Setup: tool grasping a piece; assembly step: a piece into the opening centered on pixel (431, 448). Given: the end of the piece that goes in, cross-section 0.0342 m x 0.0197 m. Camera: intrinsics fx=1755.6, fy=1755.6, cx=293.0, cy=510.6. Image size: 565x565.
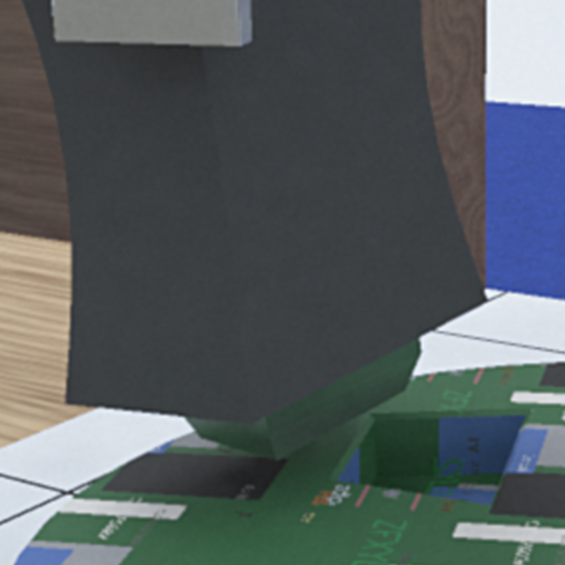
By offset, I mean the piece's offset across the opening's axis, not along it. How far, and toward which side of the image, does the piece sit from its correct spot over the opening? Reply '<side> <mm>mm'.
left 18.4mm
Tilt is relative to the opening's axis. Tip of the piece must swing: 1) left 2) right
1
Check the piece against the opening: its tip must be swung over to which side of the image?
Left
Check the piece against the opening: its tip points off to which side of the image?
Right
